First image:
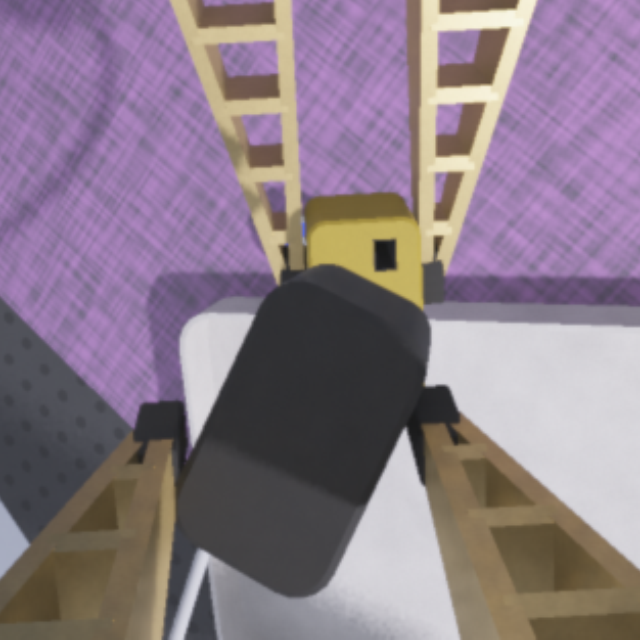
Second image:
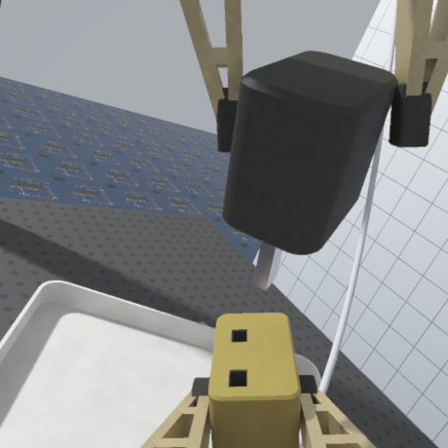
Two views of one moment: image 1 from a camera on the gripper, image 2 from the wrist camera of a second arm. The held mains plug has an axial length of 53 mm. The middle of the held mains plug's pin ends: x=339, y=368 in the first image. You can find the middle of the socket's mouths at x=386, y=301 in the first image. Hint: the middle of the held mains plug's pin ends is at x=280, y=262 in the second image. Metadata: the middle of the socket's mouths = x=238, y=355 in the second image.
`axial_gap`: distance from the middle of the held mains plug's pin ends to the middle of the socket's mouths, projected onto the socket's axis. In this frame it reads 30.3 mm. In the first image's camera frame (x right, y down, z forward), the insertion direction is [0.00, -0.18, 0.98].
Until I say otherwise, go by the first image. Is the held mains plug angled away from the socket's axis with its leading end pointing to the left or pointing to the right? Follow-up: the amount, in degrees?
7° right

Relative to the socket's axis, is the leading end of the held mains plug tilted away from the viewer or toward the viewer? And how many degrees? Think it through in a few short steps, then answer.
Leading end at x=339, y=368
50 mm back along its center line: x=298, y=434
If it were straight, that would be at x=363, y=520
The difference has a component of 88.5 px toward the viewer
At about 6.33 px/mm, that's 88.5 / 6.33 = 14.0 mm
Its back end leans asin(14.0 / 50) = 16° that way, so its leading end points away from the viewer
Answer: 16° away

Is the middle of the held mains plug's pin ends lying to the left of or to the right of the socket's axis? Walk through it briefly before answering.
Leading end at x=339, y=368, socket at x=386, y=301
Gap along the axis ≈ 30.3 mm
Pushed straight in, it lands at x=330, y=310
Its miss has a component of 57.2 px to the left
Scale that way ≈ 4.38 px/mm
Offset = 57.2 / 4.38 = 13.1 mm
Answer: left

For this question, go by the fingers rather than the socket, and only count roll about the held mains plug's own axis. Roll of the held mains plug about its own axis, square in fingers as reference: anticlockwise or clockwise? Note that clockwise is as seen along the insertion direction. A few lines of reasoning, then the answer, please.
Across its leading end, its midline runs from x=330, y=364 to x=348, y=373
Square in the fingers, that would run from x=329, y=369 to x=349, y=368
So it's rolled about 29° clockwise
Answer: clockwise

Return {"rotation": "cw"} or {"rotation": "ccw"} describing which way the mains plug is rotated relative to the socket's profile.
{"rotation": "cw"}
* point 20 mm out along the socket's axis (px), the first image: x=398, y=336
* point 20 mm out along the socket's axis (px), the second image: x=236, y=297
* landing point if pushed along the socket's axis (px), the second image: x=280, y=351
